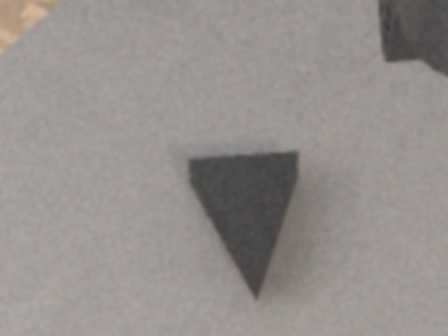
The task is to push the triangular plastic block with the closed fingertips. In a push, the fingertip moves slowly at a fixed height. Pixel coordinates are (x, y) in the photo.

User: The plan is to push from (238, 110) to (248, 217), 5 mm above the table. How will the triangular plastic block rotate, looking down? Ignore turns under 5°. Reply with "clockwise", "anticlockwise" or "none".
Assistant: none
